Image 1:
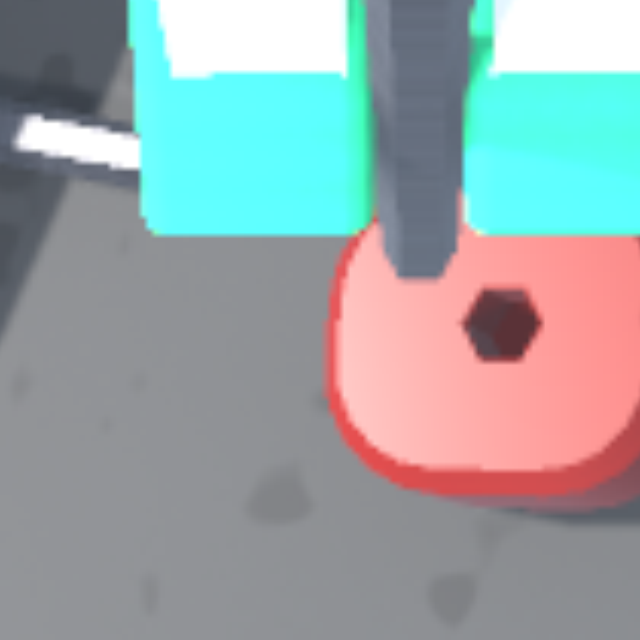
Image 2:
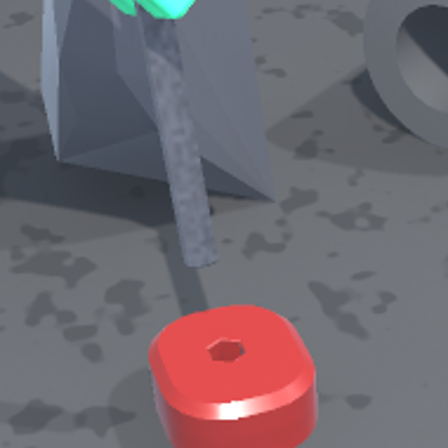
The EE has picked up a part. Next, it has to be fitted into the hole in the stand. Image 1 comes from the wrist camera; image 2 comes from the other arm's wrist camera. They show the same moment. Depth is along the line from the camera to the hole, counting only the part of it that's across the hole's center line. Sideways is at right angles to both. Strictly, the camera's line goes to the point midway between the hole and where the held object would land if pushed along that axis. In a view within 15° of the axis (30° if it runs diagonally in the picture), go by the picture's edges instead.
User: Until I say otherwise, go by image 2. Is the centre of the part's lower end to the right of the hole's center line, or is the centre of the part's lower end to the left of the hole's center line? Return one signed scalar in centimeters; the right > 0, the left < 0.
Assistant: -0.2
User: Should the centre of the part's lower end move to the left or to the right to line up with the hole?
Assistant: Right
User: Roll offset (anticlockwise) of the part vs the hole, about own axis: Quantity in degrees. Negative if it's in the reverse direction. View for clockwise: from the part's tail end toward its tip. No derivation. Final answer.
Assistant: 4
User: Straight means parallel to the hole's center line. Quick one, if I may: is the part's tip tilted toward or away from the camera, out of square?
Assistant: Toward
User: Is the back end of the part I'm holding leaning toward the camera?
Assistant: No.
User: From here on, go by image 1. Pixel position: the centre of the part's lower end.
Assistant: (419, 249)
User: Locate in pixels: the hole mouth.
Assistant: (501, 323)
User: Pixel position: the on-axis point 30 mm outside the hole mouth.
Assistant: (300, 225)
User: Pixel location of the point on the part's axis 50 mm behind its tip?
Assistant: (419, 15)
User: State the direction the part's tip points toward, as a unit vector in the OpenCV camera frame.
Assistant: [-0.01, 0.22, 0.97]
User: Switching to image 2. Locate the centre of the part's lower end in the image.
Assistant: (202, 263)
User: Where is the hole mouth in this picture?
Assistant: (226, 350)
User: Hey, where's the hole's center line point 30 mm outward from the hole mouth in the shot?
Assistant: (204, 131)
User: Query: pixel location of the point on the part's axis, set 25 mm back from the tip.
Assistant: (160, 44)
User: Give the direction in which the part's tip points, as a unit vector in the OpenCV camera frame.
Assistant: [0.14, 0.92, 0.36]
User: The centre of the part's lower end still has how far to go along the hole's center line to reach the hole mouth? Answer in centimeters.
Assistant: 1.3 cm
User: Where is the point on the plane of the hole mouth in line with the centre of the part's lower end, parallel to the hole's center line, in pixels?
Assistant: (211, 354)
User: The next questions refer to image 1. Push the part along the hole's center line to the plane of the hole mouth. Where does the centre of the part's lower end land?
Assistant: (500, 291)
